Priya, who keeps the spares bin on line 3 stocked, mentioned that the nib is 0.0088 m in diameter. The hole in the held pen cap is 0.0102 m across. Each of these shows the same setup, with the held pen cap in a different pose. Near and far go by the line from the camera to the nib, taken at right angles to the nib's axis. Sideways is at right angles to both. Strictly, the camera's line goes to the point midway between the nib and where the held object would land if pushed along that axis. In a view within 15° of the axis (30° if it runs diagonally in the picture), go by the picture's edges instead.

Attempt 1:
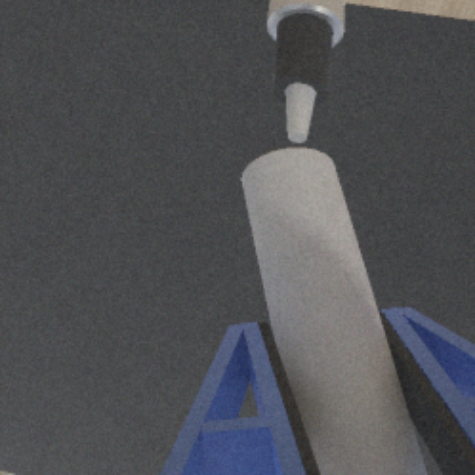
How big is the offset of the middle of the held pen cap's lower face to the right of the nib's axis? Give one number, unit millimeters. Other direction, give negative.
-1

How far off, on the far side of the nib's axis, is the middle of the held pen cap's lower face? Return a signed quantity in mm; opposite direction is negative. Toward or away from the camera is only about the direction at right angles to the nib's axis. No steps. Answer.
2
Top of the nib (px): [297, 137]

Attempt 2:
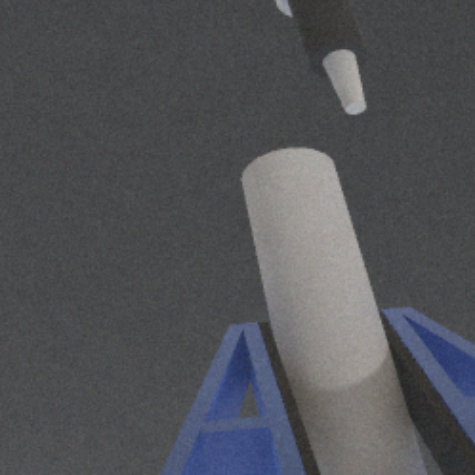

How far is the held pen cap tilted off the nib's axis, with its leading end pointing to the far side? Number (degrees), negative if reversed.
0

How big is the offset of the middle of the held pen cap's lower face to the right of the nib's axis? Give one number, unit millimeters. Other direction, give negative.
-11

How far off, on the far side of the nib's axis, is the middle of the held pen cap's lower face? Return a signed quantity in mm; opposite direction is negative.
11
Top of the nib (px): [355, 108]
